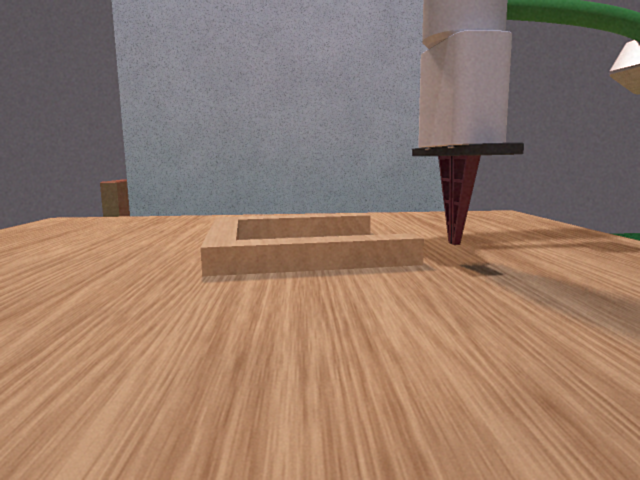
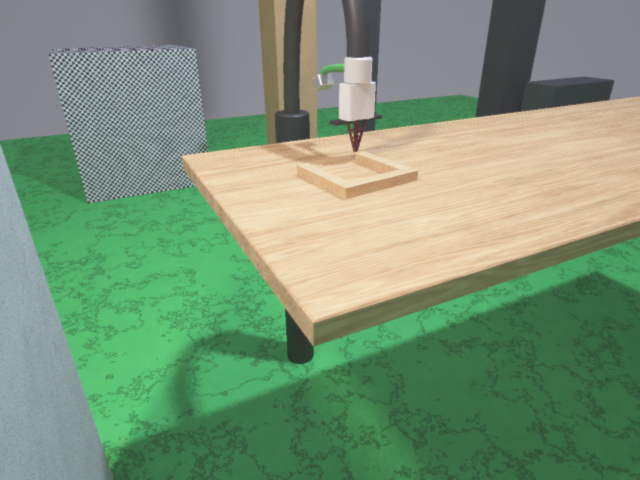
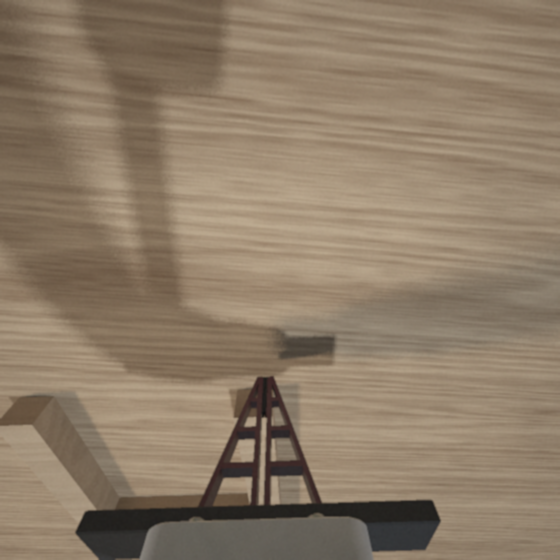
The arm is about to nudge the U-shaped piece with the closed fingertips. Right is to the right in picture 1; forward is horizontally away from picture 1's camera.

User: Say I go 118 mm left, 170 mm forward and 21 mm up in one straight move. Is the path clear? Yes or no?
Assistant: Yes
